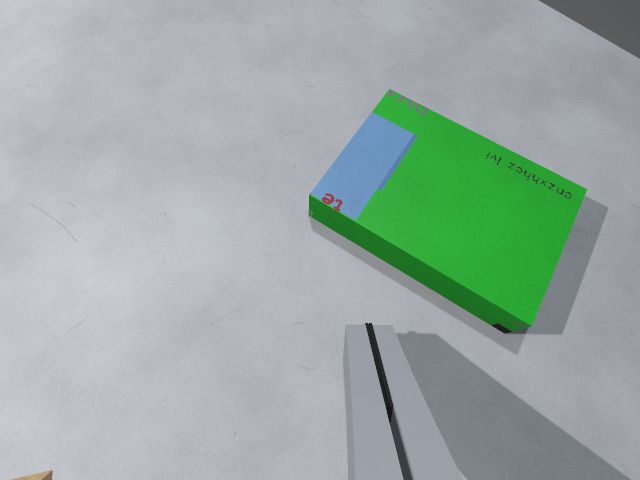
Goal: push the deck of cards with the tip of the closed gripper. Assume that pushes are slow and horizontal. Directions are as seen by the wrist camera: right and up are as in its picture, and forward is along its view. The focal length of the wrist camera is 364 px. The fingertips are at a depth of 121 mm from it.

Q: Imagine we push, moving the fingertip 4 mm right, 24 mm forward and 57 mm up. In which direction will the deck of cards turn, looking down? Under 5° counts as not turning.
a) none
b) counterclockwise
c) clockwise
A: c

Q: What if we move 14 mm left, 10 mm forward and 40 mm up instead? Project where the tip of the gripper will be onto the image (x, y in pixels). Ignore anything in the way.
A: (324, 223)

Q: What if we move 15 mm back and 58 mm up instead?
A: (373, 158)

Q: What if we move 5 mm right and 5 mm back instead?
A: (383, 345)

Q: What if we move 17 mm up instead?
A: (366, 289)
